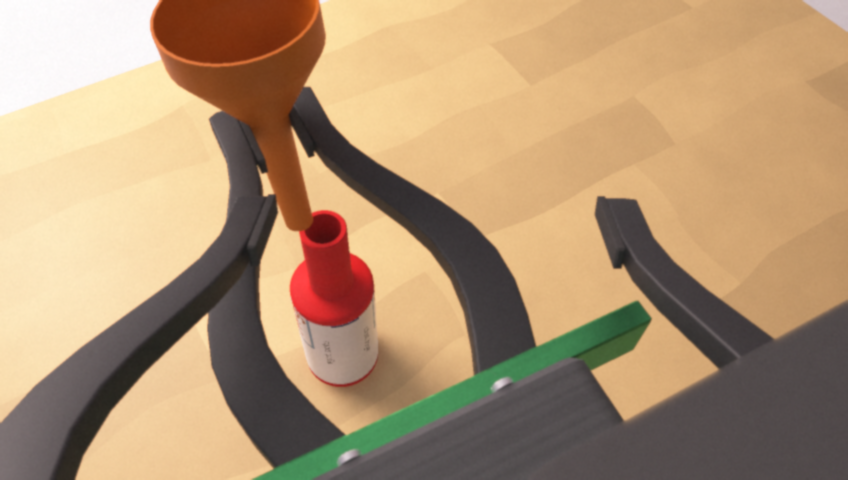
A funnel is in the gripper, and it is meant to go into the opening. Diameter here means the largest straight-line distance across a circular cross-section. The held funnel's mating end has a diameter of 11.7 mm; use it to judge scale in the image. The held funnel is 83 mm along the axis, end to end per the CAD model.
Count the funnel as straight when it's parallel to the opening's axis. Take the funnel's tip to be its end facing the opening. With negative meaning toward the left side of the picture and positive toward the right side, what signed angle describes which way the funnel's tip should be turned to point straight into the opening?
-4°
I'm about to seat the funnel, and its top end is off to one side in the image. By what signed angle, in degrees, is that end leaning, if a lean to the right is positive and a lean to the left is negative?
-4°
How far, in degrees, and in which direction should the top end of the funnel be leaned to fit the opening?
4° to the right
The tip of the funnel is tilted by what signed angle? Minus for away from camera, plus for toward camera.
+2°
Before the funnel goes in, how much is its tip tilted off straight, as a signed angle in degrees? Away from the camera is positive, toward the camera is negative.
-2°
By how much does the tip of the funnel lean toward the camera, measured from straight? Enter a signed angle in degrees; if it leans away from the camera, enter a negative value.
2°
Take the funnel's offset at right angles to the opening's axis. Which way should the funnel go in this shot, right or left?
It should go right.
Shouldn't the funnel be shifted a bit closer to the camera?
No
